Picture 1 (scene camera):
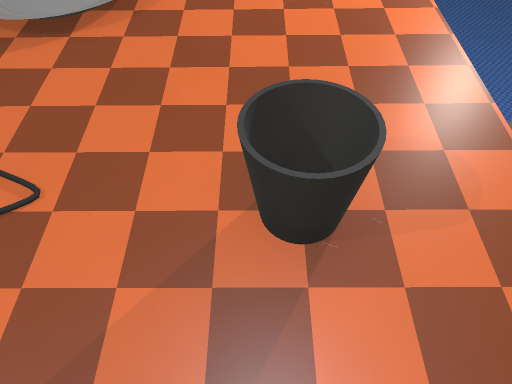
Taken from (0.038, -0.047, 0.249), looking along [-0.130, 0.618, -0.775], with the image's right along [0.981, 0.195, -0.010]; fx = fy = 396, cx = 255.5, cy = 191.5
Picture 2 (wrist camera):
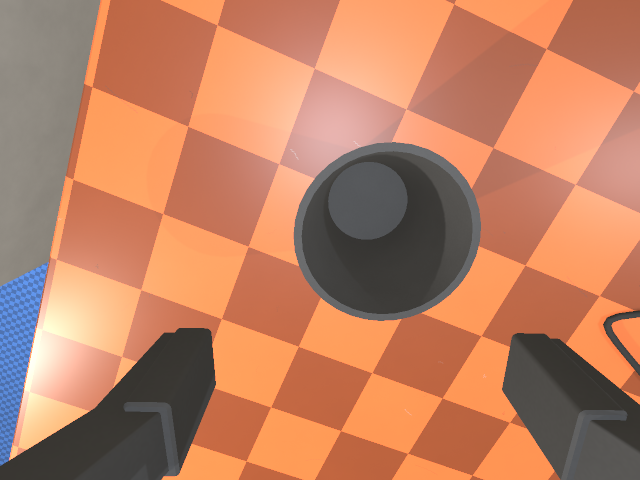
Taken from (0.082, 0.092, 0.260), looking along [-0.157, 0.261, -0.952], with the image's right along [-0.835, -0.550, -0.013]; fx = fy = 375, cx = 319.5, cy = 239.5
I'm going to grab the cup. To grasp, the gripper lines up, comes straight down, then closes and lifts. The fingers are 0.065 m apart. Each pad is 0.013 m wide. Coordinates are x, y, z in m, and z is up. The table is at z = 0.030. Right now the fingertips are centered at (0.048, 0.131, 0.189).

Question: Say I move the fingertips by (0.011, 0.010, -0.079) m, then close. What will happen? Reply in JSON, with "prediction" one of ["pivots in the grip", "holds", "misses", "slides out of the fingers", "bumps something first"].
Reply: {"prediction": "misses"}

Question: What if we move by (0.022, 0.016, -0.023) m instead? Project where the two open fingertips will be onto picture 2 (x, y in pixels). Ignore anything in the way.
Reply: (141, 313) and (369, 316)

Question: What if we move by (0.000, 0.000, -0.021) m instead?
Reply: (236, 311) and (470, 314)

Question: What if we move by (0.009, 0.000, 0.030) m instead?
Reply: (101, 452) and (553, 460)

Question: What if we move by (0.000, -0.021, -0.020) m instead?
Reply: (274, 253) and (526, 256)

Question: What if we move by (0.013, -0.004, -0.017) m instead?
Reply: (194, 282) and (445, 286)

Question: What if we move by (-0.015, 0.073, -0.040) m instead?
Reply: (187, 449) and (357, 452)

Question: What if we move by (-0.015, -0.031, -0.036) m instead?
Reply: (341, 234) and (559, 237)
